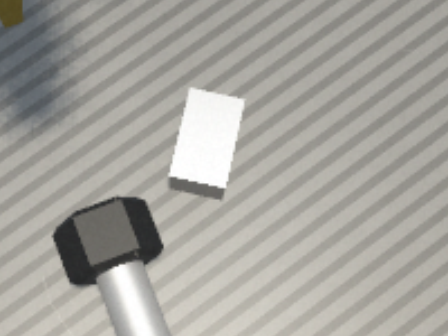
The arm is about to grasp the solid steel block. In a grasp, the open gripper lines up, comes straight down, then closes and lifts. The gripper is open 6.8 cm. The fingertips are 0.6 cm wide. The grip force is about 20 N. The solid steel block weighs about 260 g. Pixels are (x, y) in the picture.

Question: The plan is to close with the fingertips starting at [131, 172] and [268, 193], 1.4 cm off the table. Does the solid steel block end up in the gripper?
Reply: Yes
